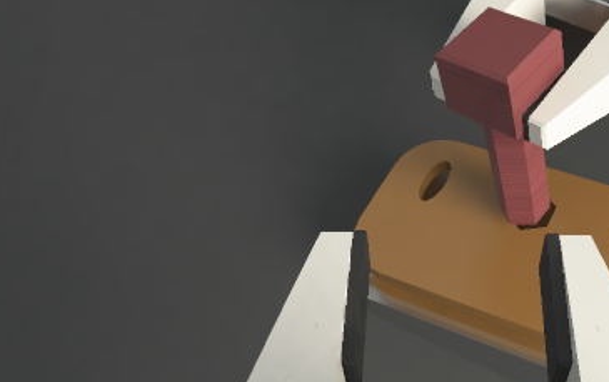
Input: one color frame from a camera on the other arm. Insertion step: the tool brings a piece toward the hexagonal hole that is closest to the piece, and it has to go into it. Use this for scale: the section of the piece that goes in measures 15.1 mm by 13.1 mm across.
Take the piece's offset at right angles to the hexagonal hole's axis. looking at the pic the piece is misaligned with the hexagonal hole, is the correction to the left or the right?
to the right
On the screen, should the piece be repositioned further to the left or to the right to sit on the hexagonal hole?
It should be repositioned further to the right.
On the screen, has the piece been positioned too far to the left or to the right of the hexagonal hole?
It has been positioned too far to the left.
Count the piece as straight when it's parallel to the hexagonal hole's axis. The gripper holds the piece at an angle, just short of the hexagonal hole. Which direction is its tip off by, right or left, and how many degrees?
Right, 2.5 degrees
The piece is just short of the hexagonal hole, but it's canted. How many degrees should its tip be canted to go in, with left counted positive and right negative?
+2.5°
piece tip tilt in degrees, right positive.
2.5
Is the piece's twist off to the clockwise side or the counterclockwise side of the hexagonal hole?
clockwise
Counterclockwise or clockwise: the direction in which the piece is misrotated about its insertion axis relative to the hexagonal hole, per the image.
clockwise
